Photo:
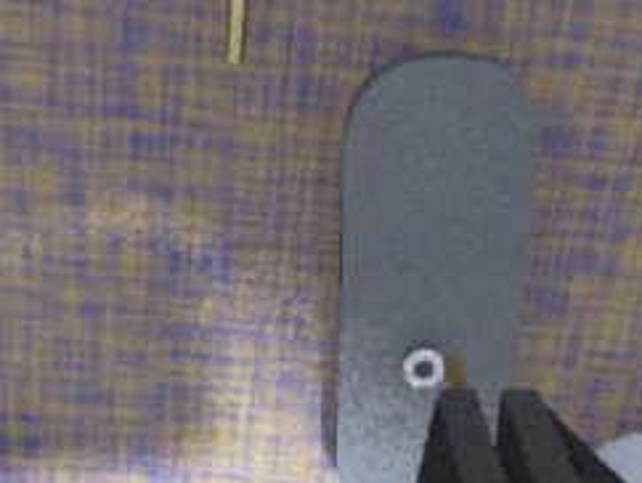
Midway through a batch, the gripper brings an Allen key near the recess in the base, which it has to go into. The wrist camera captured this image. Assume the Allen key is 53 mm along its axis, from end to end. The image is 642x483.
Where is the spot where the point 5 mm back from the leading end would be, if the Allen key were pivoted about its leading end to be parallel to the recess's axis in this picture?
(456, 377)
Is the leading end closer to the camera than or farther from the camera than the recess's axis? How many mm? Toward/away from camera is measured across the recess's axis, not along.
5.2 mm closer
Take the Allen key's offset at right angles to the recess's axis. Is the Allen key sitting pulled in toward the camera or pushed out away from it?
Pulled in toward the camera, 5.2 mm.
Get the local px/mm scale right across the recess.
6.3
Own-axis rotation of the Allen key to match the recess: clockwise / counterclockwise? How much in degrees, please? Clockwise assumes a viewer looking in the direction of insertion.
Can't tell exactly from this view: probably between 26° clockwise and 11° counterclockwise. I'd look again from closer, or from another side.
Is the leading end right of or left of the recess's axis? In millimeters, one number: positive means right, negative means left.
4.3
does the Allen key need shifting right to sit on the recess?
no
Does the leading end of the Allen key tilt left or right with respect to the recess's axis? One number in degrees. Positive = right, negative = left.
1
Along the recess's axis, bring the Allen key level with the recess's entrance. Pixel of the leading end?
(441, 335)
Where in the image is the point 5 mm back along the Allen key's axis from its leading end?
(455, 376)
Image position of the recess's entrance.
(424, 370)
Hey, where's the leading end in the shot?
(451, 361)
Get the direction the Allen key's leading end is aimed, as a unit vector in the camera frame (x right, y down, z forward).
[0.01, -0.43, 0.90]
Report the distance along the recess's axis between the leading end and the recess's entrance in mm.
9.3 mm
